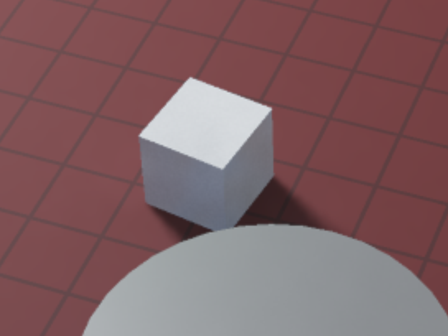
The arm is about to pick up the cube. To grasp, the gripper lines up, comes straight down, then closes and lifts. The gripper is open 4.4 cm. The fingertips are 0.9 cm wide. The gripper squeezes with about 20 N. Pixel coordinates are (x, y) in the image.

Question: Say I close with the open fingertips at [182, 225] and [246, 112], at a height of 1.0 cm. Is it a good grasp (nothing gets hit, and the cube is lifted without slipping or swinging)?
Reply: Yes
